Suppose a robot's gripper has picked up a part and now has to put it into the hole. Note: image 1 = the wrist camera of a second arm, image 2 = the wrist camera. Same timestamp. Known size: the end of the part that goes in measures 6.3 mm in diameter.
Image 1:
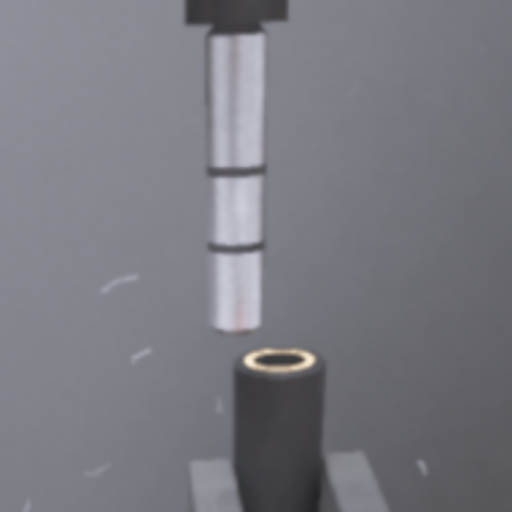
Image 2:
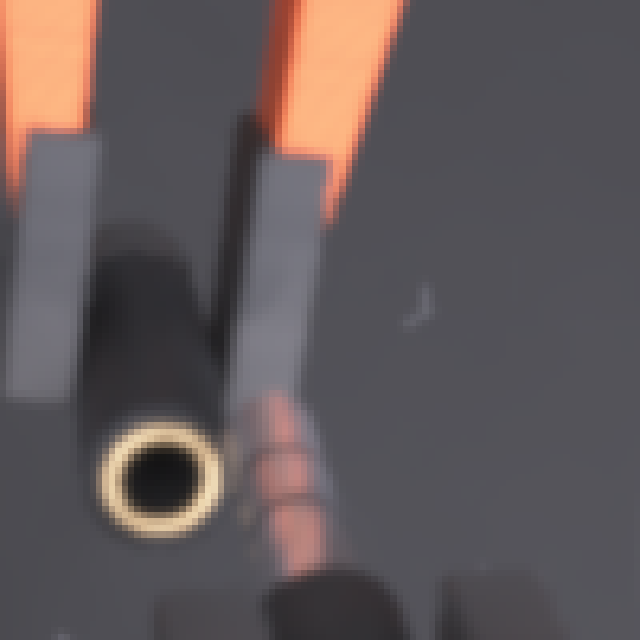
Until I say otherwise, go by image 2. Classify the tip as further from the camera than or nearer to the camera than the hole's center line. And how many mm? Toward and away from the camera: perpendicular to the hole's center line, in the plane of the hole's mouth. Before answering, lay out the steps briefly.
Image 2: tip at (267, 430), hole at (161, 480)
Image 1: tip at (236, 330), hole at (279, 360)
Let g be the gap along the axis, d the offset away from image 2's camera, and s the offset to the right in image 2
s ≈ 8.3 mm
In image 2 it looks -2.0 mm out along the axis: 0.44 g + 0.9 d - 0.05 s = -2.0
In image 1 it looks 3.3 mm out along the axis: 0.96 g + 0.25 d - 0.14 s = 3.3
Solving: g = 5.9 mm, d = -4.6 mm
Final answer: 4.6 mm nearer
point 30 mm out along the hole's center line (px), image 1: (286, 84)
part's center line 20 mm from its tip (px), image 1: (236, 136)
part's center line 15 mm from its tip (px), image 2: (293, 527)
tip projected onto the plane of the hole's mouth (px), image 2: (258, 396)
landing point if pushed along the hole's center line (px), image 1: (236, 381)
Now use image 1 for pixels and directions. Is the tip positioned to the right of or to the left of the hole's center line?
left
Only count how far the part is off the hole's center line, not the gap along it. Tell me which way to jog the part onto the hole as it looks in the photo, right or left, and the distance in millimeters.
Right, 5.2 millimeters
